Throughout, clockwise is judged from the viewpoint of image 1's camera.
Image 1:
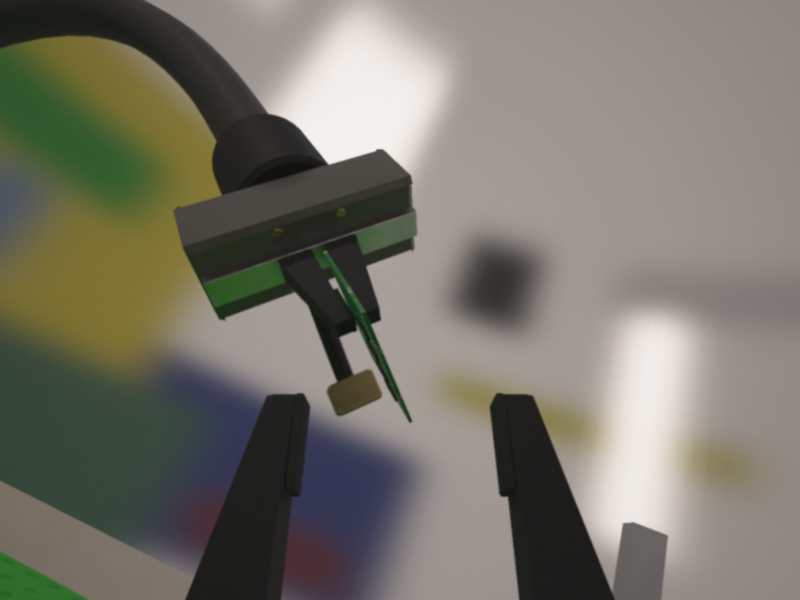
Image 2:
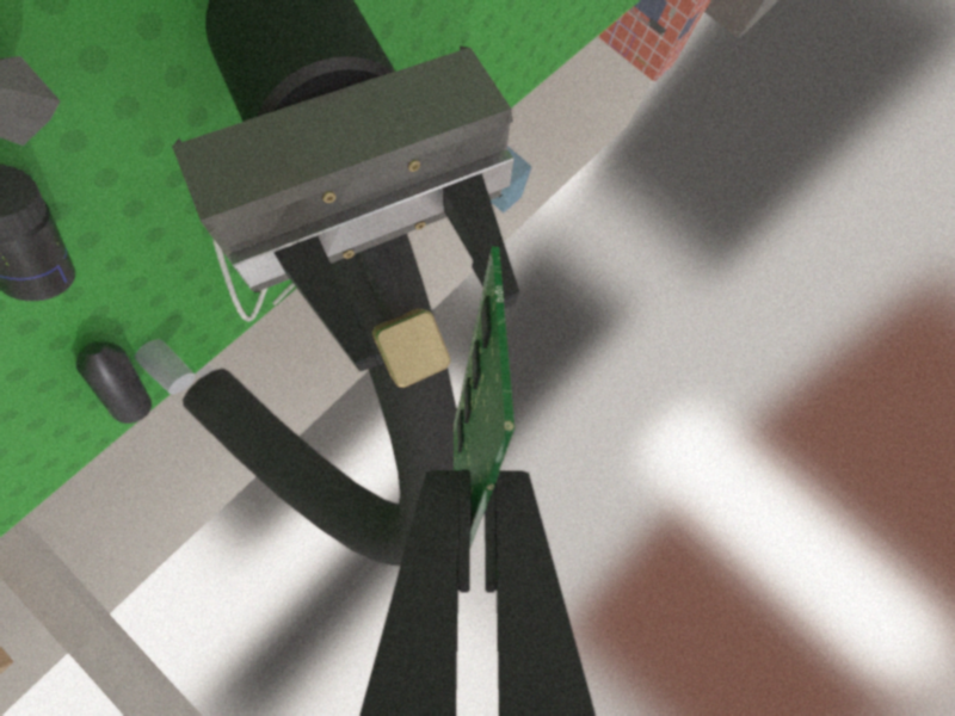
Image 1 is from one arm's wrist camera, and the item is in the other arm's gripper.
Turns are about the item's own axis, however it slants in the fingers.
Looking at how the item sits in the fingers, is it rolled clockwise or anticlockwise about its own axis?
anticlockwise
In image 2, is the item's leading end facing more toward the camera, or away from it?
away
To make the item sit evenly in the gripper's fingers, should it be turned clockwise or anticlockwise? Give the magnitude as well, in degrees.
8.6° clockwise
